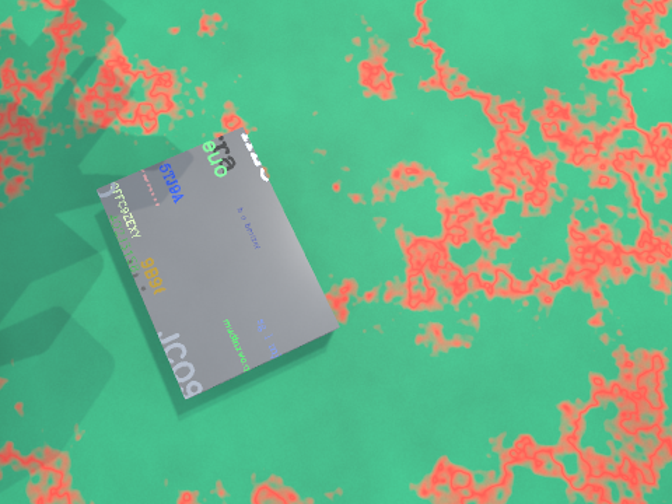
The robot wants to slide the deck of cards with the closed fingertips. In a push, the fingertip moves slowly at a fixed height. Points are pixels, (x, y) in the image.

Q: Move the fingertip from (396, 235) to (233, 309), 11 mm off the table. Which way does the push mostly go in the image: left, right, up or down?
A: left

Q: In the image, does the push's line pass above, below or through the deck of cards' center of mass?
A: Below it

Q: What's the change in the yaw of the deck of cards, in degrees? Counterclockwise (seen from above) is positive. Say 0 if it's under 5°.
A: -38
